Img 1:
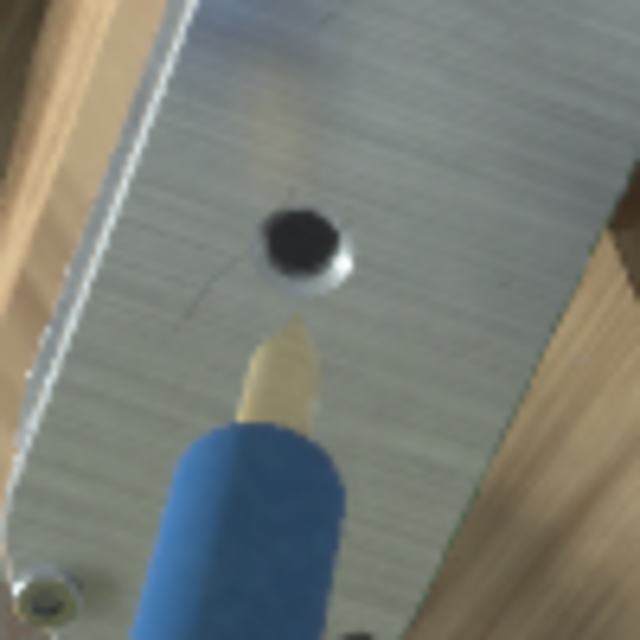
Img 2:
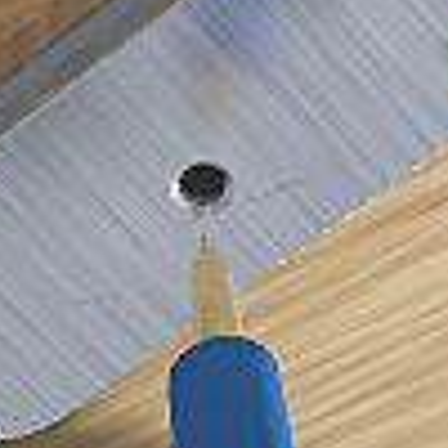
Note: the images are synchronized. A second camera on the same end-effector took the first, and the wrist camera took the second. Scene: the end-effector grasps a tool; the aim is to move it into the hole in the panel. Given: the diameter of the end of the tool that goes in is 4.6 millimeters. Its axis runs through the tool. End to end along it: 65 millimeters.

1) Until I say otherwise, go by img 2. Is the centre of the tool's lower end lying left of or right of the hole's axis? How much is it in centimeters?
right, 0.02 cm

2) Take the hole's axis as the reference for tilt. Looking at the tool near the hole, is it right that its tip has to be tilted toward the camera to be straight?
No

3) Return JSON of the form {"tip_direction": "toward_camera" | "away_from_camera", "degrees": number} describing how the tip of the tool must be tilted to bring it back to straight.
{"tip_direction": "away_from_camera", "degrees": 2.3}

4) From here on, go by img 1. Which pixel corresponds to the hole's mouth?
(302, 251)

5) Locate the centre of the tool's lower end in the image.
(297, 318)

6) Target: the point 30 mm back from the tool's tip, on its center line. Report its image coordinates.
(242, 570)

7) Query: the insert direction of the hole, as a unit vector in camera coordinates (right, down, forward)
[0.06, -0.54, 0.84]

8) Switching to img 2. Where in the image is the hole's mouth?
(202, 189)

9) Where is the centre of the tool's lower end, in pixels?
(203, 238)

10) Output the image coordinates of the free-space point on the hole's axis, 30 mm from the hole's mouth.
(200, 361)

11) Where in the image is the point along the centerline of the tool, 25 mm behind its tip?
(227, 402)

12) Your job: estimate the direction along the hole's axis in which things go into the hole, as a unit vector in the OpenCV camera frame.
[-0.03, -0.37, 0.93]

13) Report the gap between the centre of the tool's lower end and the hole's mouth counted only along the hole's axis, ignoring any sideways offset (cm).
0.97 cm

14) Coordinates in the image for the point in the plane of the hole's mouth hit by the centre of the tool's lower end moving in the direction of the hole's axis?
(204, 189)

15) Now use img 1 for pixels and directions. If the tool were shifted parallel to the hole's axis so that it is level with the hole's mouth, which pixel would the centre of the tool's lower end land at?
(299, 252)

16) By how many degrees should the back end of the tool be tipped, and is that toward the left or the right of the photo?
5.5°, toward the right.

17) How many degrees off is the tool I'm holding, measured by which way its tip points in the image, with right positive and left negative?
5.5°
